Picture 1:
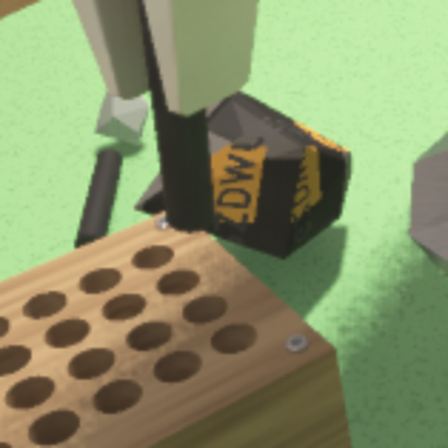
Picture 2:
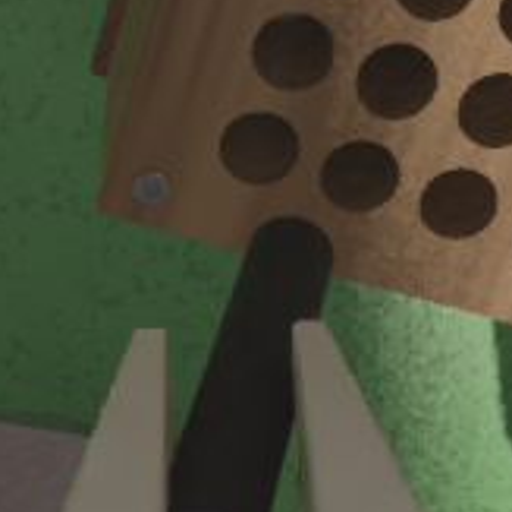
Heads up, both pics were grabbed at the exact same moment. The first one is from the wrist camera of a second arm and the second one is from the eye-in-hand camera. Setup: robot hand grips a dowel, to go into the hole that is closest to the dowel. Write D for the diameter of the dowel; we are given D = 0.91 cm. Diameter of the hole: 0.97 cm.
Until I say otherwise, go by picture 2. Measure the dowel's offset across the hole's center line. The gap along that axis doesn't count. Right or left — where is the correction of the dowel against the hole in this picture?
Left
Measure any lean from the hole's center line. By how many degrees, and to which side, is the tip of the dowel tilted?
11° to the right
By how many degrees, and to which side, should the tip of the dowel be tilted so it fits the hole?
11° to the left
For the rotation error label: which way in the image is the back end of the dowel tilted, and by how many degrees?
Left, 11°
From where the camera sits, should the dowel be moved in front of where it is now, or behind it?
behind
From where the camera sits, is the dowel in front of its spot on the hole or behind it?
in front
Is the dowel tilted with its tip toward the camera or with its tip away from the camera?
It's tilted 3° with its tip away from the camera.
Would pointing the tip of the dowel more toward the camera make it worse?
No
